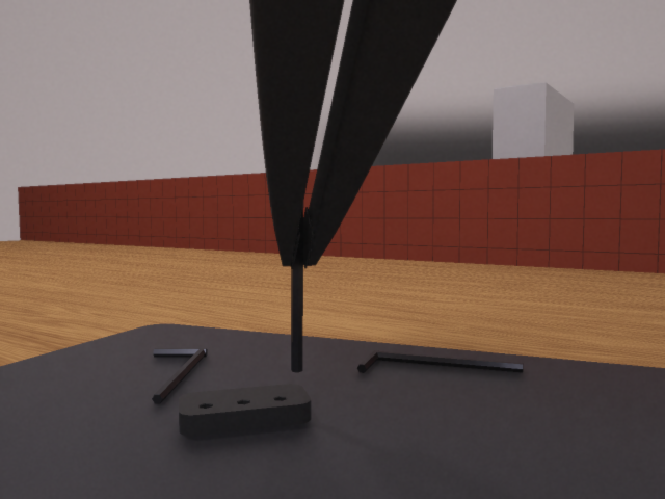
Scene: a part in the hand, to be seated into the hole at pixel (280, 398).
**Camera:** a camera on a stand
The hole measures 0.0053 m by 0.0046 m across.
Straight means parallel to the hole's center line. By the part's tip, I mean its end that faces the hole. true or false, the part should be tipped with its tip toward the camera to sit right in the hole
true

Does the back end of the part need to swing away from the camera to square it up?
Yes

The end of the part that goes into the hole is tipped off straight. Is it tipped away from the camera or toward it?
away

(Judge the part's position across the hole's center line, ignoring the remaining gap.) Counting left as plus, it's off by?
-6.6 mm

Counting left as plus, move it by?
6.6 mm
